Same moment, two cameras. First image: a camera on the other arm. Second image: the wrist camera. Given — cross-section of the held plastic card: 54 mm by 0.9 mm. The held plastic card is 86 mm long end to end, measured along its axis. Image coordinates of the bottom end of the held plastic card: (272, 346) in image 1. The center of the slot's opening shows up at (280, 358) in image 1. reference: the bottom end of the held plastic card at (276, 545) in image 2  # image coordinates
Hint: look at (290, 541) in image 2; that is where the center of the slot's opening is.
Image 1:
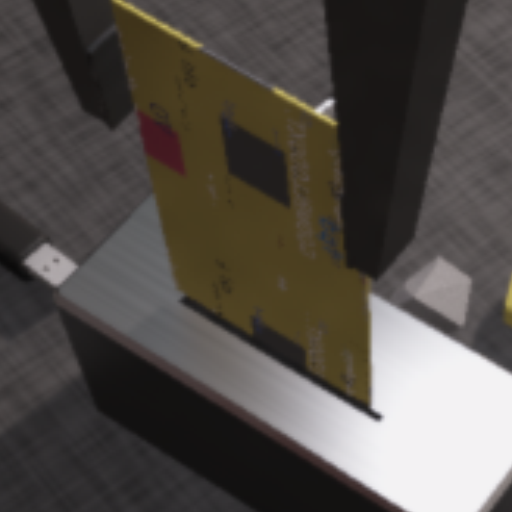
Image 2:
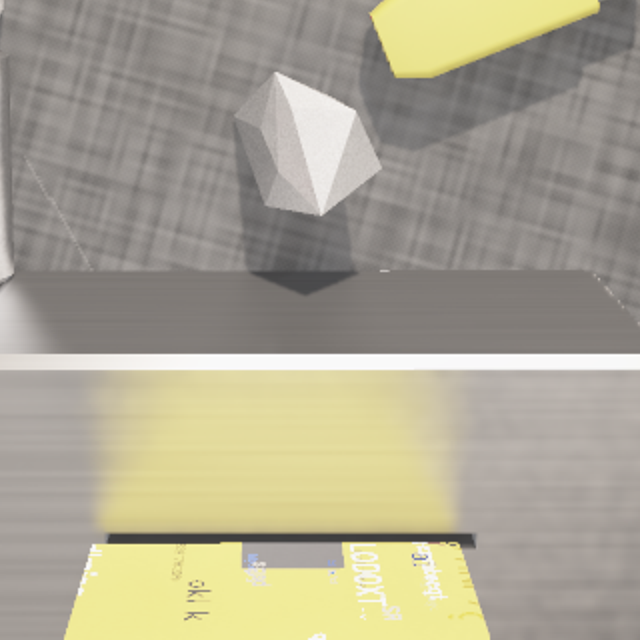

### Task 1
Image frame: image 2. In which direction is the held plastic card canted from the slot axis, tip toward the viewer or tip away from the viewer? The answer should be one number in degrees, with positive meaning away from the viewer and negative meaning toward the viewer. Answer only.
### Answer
+1
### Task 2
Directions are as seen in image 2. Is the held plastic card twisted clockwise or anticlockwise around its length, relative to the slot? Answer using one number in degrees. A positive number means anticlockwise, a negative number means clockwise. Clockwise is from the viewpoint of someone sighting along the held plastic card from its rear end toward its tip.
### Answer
0
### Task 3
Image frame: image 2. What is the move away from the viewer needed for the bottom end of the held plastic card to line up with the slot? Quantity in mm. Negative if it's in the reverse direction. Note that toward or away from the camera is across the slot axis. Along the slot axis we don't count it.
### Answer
0
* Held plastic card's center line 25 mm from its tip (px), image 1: (263, 279)
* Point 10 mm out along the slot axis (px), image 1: (276, 333)
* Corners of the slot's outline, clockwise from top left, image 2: (104, 533), (476, 533), (476, 549), (104, 549)
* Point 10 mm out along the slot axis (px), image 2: (291, 574)
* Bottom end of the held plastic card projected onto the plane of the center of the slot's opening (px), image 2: (276, 538)
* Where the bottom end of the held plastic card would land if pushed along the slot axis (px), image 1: (273, 351)
